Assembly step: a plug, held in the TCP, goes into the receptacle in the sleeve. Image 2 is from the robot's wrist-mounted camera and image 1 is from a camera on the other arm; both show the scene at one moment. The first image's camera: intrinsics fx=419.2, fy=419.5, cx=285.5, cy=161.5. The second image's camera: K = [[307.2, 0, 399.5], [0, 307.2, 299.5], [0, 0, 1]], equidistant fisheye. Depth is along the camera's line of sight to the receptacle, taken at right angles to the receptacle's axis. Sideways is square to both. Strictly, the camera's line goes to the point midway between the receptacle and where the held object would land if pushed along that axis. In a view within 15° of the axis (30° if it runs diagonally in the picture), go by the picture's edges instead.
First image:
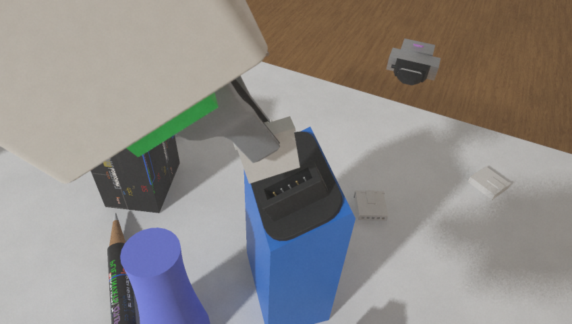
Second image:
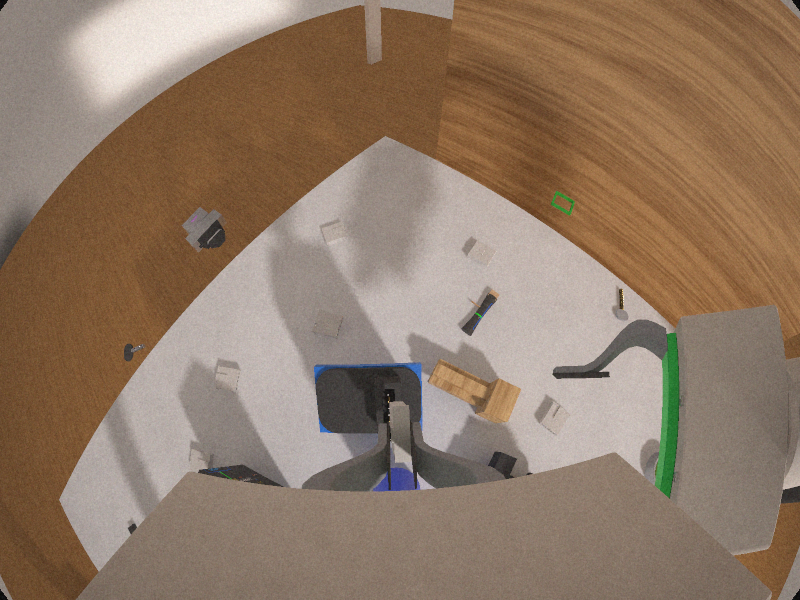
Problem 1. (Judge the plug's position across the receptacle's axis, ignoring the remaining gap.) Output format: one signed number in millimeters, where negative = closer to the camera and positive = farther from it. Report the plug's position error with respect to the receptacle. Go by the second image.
1.5
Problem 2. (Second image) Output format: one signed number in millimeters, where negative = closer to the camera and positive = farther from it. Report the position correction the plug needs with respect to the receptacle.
-1.5
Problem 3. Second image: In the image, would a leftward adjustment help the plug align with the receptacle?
Yes
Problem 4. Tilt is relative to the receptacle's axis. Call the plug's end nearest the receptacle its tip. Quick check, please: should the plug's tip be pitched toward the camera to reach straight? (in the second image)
Yes
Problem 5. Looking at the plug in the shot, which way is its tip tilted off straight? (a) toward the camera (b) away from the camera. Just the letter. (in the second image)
b
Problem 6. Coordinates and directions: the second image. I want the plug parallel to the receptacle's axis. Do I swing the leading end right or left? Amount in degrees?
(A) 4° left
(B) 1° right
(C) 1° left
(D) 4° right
D
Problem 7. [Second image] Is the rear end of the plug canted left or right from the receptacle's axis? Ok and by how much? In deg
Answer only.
4° right
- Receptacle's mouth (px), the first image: [287, 183]
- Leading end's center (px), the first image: [272, 170]
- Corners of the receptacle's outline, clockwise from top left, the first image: [263, 189], [307, 167], [312, 177], [267, 200]
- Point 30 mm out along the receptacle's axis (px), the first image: [263, 146]
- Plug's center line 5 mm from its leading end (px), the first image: [271, 163]
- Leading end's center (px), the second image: [396, 424]
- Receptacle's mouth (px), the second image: [388, 409]
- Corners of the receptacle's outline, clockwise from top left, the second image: [381, 389], [394, 388], [396, 428], [383, 429]
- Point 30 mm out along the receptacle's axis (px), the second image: [388, 431]
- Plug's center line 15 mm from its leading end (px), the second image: [399, 429]
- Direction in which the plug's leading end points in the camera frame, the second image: [-0.09, 0.23, 0.97]
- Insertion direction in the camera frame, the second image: [-0.03, -0.01, 1.00]
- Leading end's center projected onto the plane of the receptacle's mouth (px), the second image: [396, 411]
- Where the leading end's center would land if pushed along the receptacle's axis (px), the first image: [287, 191]
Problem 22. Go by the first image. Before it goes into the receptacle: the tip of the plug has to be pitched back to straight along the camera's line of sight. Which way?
Toward the lens
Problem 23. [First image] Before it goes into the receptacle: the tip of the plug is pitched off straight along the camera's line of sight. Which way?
Away from the lens
